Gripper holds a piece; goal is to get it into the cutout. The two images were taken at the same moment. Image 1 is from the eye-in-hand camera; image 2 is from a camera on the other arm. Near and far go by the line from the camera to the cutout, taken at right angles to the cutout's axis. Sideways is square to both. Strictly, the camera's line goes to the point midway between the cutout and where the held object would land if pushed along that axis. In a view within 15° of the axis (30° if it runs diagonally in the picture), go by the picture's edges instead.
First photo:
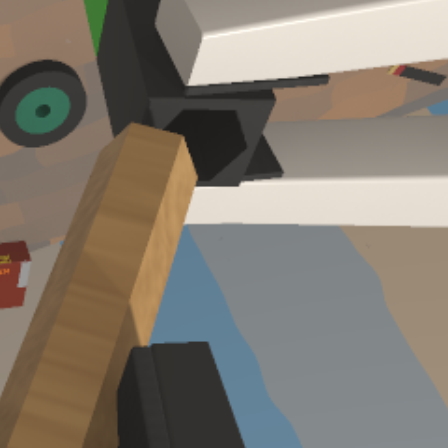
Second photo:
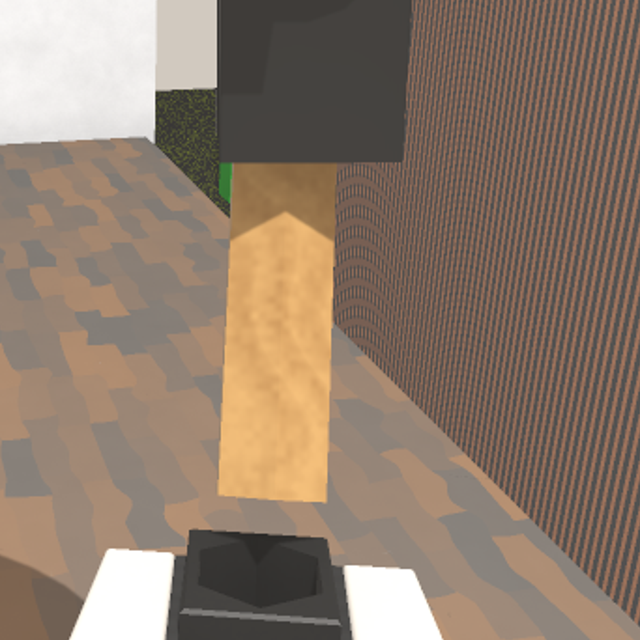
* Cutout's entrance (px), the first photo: (197, 147)
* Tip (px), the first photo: (148, 164)
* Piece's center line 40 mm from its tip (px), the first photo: (70, 385)
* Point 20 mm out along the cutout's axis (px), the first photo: (227, 249)
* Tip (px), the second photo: (269, 497)
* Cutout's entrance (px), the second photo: (259, 570)
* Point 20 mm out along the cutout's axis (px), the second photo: (268, 401)
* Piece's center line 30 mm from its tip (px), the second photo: (279, 250)
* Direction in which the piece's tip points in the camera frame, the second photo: [-0.06, 0.98, -0.18]
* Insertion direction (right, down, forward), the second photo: [-0.02, 0.98, 0.22]
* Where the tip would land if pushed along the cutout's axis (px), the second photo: (267, 535)
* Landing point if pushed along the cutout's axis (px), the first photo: (142, 140)

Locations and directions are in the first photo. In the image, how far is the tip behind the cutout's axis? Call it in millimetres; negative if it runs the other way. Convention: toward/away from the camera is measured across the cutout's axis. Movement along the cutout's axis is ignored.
-4.7

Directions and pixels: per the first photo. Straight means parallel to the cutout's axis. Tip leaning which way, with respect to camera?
Away from the camera.

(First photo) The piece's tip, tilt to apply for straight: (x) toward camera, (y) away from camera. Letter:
x

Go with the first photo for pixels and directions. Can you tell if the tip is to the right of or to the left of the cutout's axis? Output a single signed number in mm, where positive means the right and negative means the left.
-7.2

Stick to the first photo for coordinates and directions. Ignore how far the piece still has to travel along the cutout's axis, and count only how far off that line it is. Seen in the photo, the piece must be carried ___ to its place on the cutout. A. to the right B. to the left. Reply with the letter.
A

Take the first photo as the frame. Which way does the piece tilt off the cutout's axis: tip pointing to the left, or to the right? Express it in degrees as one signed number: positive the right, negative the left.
20.8

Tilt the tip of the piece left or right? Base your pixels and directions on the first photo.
Left

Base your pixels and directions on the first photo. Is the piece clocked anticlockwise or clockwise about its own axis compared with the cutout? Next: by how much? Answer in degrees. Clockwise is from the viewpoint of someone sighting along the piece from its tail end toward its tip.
Anticlockwise, 1.9 degrees

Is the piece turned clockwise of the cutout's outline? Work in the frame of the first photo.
No.
